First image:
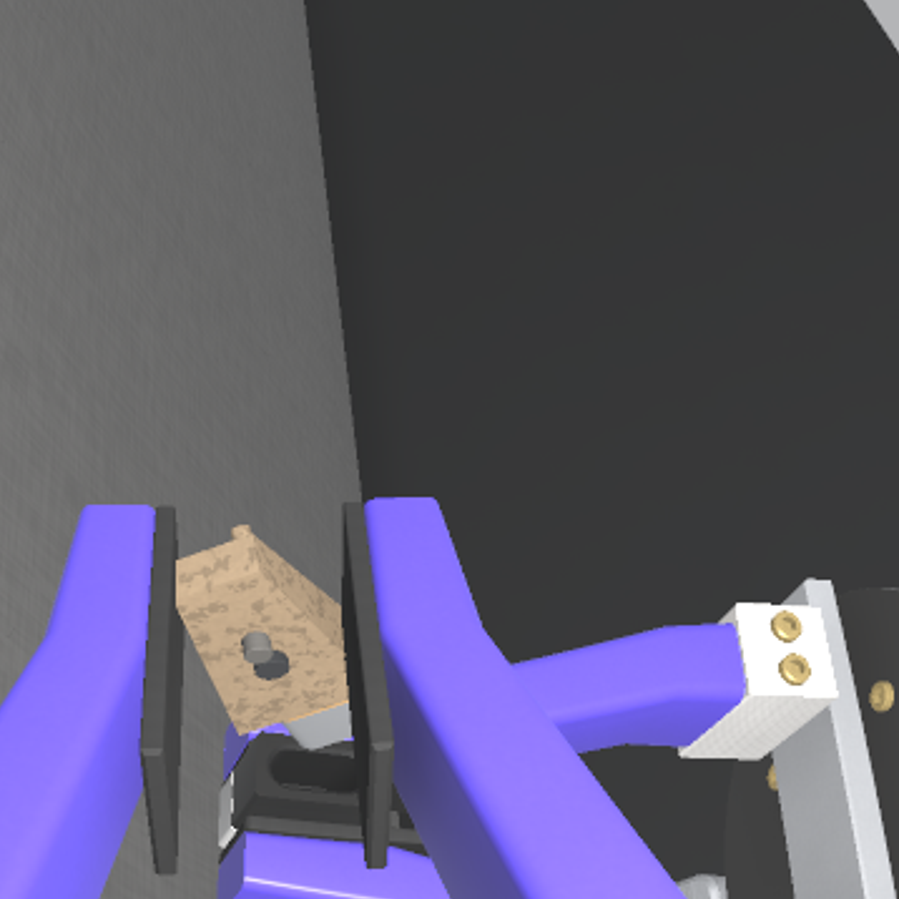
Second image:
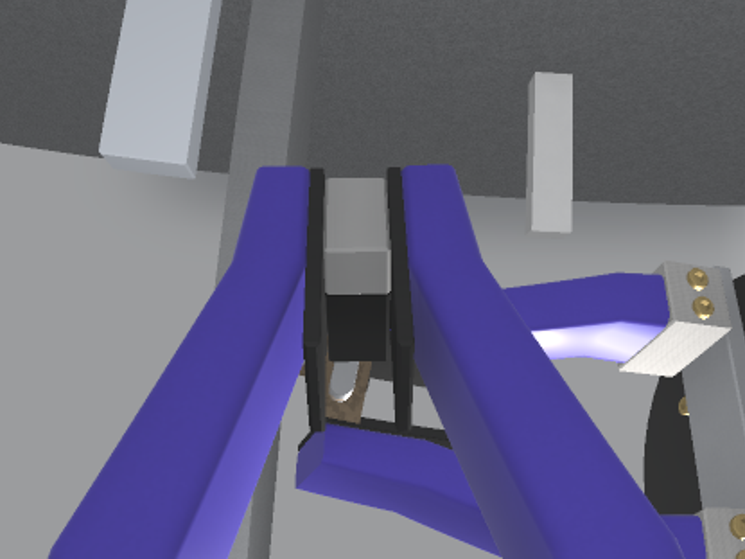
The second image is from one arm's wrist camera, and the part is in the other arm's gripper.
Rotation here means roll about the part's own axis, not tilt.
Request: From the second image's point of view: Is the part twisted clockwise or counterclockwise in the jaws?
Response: clockwise
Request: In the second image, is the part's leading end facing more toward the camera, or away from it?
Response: toward
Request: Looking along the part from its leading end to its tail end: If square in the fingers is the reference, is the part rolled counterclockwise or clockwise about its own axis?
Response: clockwise
